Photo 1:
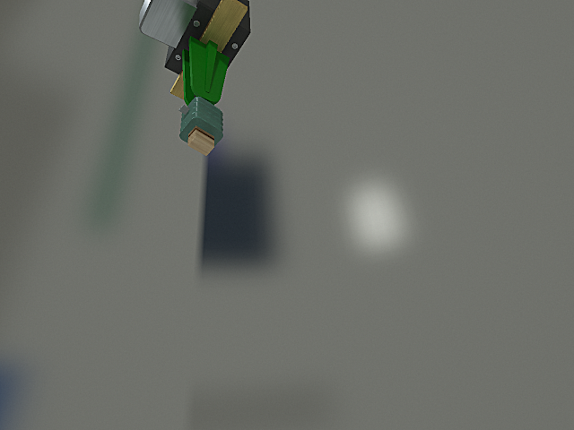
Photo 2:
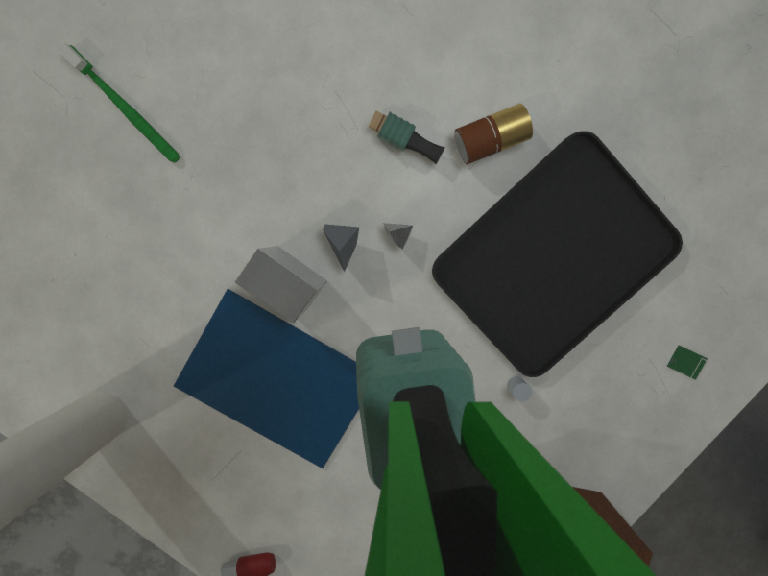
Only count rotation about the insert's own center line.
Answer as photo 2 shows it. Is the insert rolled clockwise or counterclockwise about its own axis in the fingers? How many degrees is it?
counterclockwise, 7°
